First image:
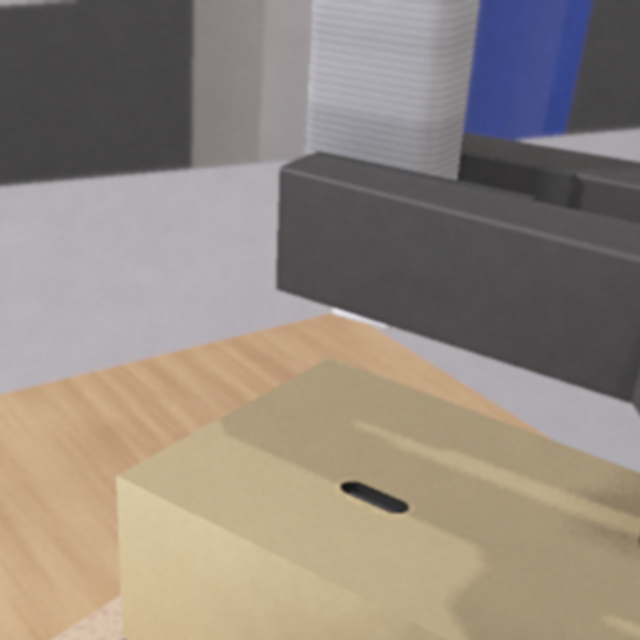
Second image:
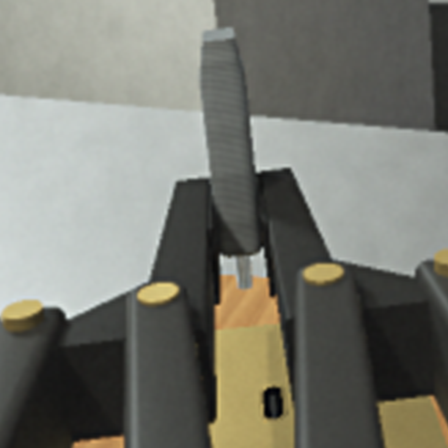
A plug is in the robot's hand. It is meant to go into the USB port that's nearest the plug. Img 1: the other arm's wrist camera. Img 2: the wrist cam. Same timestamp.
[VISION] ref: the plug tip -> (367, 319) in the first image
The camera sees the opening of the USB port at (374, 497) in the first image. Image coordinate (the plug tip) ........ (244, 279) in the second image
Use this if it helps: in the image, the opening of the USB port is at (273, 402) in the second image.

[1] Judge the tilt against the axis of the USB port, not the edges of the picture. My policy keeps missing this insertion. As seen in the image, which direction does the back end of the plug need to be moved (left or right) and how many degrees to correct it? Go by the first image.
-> Right, 1.5 degrees
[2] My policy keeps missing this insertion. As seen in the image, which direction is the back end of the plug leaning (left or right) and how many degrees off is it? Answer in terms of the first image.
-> Left, 1.5 degrees
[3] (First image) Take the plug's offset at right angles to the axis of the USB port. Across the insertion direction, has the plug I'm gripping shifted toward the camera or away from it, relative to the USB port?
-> It has shifted toward the camera.
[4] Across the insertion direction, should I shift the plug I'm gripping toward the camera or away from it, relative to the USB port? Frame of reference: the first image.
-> I should shift it away from the camera.
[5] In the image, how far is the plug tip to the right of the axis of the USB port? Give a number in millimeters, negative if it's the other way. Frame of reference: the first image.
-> -3.1
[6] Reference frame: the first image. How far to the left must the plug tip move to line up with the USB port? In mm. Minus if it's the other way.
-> -3.1
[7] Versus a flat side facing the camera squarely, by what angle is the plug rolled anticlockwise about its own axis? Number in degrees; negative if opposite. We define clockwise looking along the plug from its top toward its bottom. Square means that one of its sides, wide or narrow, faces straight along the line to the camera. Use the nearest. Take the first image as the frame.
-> -31.0
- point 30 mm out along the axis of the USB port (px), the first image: (408, 239)
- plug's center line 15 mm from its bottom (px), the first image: (380, 167)
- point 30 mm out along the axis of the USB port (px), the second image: (256, 237)
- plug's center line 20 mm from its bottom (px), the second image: (232, 163)
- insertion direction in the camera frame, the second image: [0.09, 0.97, 0.24]
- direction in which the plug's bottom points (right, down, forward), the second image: [0.09, 0.97, 0.21]
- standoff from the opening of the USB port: 21.9 mm
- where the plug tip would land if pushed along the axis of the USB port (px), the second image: (257, 397)
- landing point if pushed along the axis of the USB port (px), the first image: (346, 499)
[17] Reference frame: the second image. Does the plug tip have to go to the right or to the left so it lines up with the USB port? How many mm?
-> right, 2.5 mm
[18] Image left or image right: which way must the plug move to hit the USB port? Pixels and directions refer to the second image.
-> Image right
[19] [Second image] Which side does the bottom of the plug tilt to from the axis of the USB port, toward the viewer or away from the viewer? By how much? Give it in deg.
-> toward, 1.7°
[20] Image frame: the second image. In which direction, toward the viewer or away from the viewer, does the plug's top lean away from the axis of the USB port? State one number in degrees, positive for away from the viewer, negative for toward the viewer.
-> 1.7
